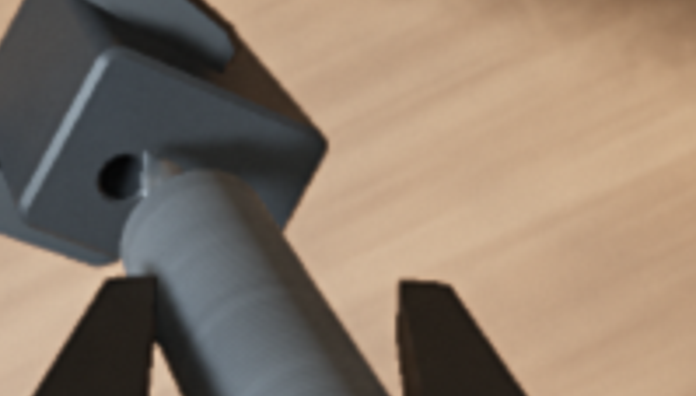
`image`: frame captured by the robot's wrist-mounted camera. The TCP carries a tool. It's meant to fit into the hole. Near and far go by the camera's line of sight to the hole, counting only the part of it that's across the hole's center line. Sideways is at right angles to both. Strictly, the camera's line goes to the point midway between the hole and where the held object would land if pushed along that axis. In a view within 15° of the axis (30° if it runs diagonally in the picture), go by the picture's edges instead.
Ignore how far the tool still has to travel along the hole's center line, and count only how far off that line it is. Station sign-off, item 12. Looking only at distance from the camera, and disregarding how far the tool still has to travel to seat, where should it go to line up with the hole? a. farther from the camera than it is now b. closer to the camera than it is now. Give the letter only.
a
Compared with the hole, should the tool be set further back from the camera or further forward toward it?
Further back
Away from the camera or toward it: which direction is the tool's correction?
Away from the camera.
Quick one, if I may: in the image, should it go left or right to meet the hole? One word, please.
left
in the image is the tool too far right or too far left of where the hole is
too far right
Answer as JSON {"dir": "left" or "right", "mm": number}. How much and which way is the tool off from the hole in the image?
{"dir": "right", "mm": 3.2}
